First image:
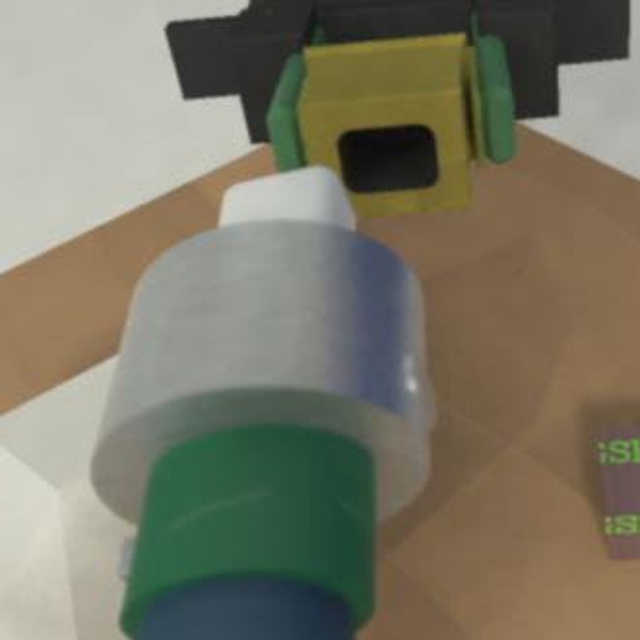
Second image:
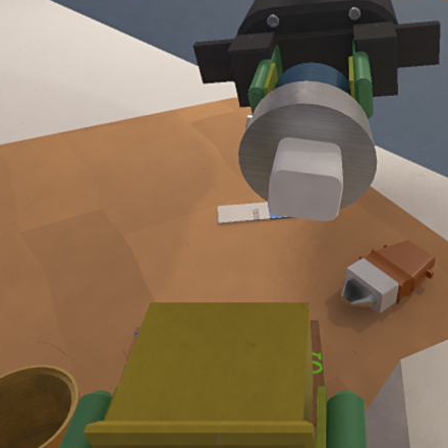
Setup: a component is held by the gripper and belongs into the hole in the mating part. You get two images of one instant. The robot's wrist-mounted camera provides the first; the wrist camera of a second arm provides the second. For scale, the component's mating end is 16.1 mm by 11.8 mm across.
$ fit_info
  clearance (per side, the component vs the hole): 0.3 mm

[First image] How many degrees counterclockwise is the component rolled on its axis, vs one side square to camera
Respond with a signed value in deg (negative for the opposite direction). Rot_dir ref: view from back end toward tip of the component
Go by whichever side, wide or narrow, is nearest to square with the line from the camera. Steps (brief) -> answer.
Across its tip, its midline runs from (238, 216) to (344, 193)
Square to the camera, that would run from (233, 198) to (346, 211)
So it's rolled about 25° counterclockwise
So: 25
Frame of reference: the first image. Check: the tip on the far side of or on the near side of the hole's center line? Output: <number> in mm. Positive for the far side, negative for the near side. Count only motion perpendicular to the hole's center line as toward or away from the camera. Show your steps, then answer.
The first image: tip at (290, 205), hole at (388, 159)
The second image: tip at (305, 196), hole at (238, 340)
Let g be the gap along the axis, d the offset away from the first image's camera, and s the offset to the right in the first image
s ≈ -13.4 mm
In the first image it looks 7.5 mm out along the axis: 0.46 g + 0.89 d + 0.08 s = 7.5
In the second image it looks 31.8 mm out along the axis: 0.82 g - 0.49 d - 0.29 s = 31.8
Solving: g = 30.4 mm, d = -6.1 mm
So: -6.1
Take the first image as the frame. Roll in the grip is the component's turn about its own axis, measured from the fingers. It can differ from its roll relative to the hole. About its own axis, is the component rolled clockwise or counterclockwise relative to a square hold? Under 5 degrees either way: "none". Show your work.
Across its tip, its midline runs from (238, 216) to (344, 193)
Square in the fingers, that would run from (234, 207) to (346, 203)
So it's rolled about 13° counterclockwise
So: Counterclockwise
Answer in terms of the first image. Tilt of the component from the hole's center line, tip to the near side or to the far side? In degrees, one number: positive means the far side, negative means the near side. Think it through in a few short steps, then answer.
If it were straight, the component would be seen about 31° from end-on
It's seen about 42° from end-on
Its back end leans 42 - 31 = 11° to the far side, so its tip points to the near side
So: -11
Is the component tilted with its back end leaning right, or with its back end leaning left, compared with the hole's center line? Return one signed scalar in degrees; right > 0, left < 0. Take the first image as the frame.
4
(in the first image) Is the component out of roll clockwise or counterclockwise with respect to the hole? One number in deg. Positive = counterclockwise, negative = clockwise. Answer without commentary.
9
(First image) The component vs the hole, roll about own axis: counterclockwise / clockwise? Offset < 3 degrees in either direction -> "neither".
Counterclockwise
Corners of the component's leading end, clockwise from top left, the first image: (221, 187), (330, 162), (356, 222), (253, 245)
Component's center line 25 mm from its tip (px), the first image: (276, 345)
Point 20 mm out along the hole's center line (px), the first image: (383, 219)
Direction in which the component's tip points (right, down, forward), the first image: [-0.06, -0.71, 0.70]
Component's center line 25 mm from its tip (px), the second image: (308, 154)
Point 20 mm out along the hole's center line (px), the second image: (252, 261)
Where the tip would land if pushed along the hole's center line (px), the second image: (296, 306)
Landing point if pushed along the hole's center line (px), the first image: (314, 113)
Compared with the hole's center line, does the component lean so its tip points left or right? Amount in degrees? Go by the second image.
1 degree left
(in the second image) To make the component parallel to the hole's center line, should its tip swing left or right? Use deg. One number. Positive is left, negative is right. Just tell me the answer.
-1
